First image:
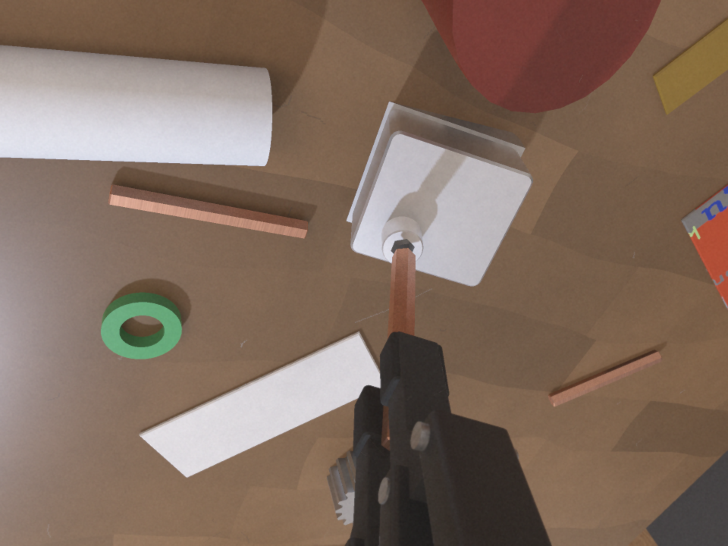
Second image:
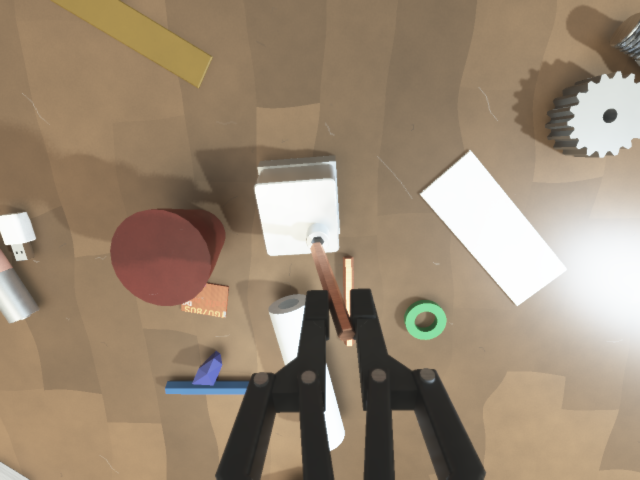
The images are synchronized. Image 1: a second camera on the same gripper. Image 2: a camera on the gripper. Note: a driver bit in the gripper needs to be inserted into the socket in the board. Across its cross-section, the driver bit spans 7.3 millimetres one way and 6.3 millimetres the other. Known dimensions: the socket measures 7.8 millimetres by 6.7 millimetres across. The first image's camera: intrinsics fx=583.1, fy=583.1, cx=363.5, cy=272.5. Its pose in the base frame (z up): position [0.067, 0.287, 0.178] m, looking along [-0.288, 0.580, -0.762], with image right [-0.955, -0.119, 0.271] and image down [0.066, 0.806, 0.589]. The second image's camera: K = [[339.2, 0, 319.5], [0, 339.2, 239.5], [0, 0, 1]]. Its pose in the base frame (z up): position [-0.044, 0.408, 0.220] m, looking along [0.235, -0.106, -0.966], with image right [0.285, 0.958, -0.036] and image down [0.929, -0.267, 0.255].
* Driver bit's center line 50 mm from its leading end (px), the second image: [337, 308]
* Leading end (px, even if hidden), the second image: [316, 247]
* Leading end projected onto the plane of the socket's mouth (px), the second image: [316, 242]

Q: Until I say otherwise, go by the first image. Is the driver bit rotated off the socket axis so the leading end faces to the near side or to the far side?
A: Near side
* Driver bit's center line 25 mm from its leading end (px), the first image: [401, 315]
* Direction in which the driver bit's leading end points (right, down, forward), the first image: [0.07, -0.68, 0.73]
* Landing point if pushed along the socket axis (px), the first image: [403, 247]
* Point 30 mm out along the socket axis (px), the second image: [316, 274]
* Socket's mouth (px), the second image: [317, 241]
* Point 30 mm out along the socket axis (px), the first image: [407, 303]
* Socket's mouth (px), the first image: [402, 248]
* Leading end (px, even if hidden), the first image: [403, 255]

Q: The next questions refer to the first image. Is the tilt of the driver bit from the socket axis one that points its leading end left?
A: No

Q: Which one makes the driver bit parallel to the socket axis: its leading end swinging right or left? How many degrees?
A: Left, 5°
